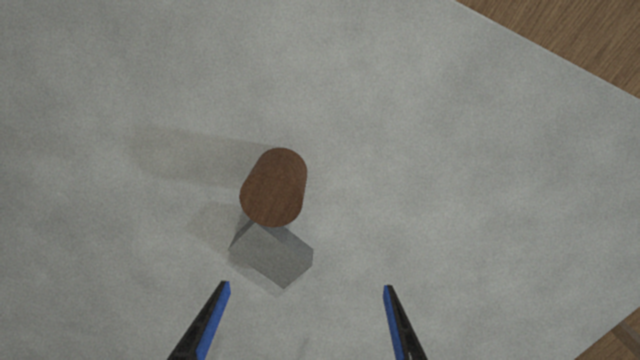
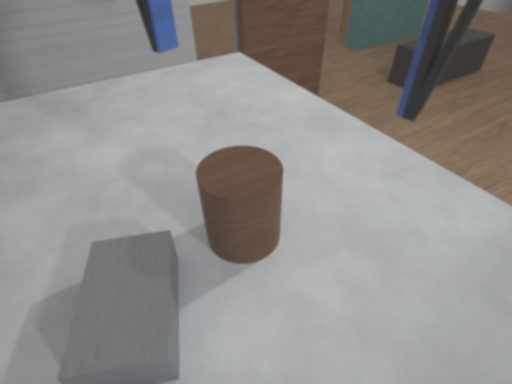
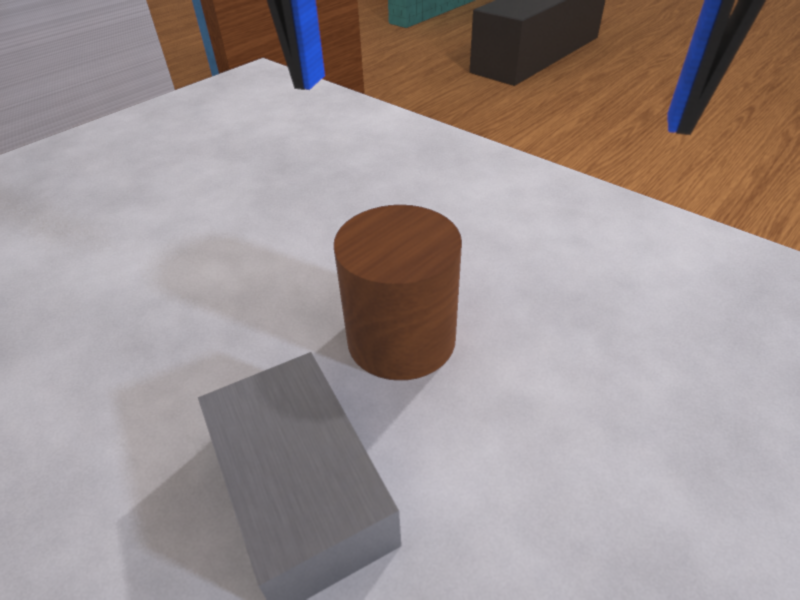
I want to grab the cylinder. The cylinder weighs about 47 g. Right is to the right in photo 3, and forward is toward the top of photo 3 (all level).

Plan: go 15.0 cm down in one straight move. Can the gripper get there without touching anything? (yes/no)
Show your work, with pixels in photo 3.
Path of the gripper's tip: [478, 101] to [453, 446]
Height above the table: 11.1 cm to -3.8 cm
After 6.1 cm, a finger hits the cylinder at [341, 264].
Answer: no
